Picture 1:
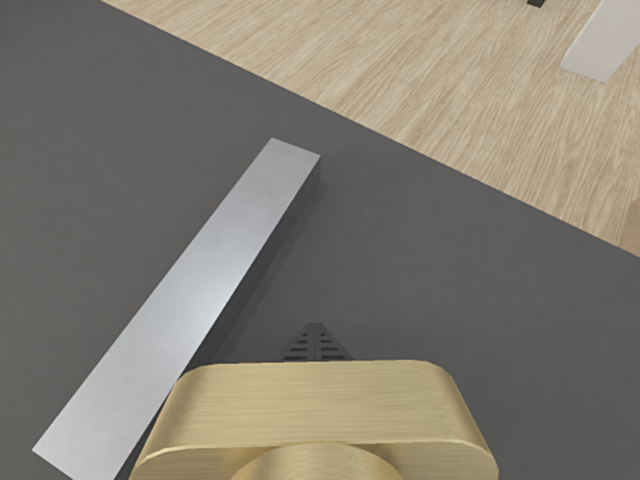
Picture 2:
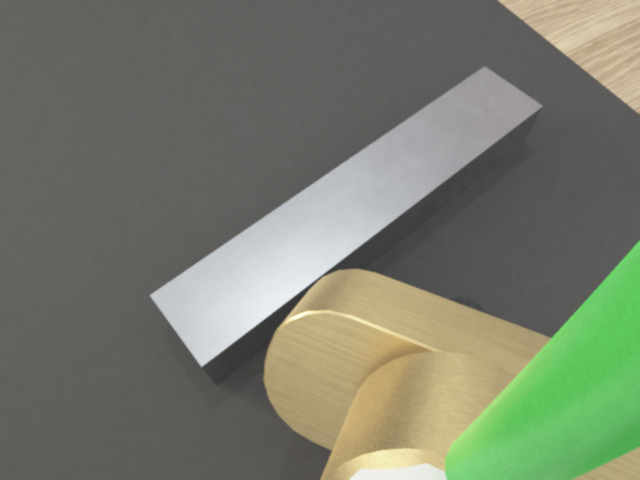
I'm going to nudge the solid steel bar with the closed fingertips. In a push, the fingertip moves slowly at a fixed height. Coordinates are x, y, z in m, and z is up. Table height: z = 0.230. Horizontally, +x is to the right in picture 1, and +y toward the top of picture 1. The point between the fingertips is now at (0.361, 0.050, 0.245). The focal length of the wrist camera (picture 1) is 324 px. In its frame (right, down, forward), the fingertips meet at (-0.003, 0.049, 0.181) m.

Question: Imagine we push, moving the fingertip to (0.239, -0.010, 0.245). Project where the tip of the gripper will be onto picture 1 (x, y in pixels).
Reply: (50, 456)

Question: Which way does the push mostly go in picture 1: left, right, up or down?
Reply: left

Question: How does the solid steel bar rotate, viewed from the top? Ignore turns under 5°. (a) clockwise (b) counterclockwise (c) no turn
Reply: a
